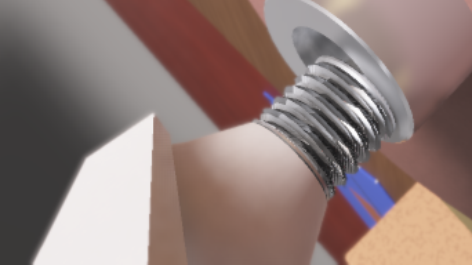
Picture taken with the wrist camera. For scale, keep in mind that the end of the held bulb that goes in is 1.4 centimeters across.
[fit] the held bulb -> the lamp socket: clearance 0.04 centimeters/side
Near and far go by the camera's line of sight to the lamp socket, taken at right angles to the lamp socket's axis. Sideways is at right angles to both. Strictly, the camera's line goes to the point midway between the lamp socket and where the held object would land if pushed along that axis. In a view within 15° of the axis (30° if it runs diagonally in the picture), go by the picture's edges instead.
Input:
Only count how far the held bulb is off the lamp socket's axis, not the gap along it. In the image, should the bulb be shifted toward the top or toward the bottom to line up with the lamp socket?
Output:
Toward the top

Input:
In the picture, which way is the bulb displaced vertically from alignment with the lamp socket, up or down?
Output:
Down

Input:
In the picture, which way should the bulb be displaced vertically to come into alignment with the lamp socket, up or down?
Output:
Up
